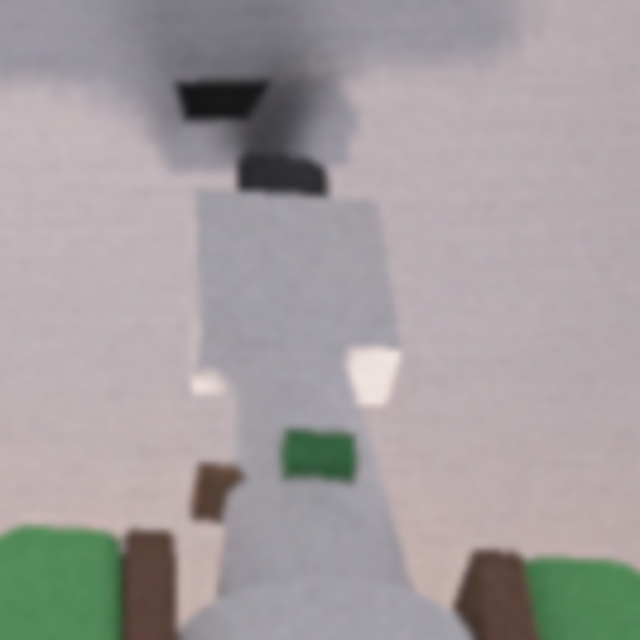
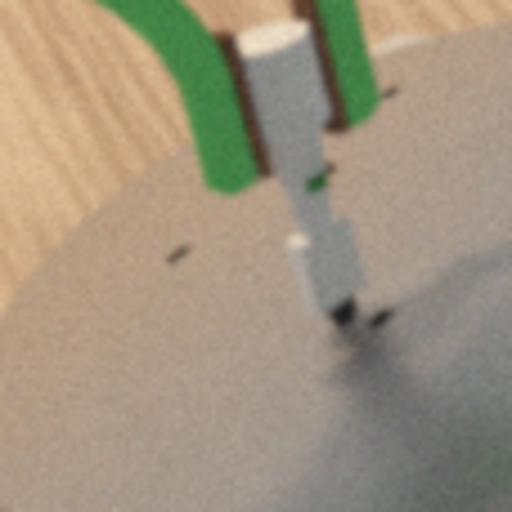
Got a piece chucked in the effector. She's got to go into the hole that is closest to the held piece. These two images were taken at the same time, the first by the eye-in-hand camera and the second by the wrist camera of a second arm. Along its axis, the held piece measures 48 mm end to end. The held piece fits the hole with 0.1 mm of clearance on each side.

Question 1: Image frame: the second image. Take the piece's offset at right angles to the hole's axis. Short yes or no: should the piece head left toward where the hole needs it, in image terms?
No

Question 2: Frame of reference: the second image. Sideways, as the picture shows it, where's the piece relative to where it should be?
Too far left

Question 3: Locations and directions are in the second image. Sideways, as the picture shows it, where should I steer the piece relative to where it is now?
Further right

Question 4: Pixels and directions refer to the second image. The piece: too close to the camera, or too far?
Too far

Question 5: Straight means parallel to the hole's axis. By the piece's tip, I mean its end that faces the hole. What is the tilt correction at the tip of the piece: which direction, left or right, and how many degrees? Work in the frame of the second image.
Right, 9°

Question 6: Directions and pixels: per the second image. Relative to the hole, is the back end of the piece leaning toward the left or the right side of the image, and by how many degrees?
Toward the right side, 9 degrees
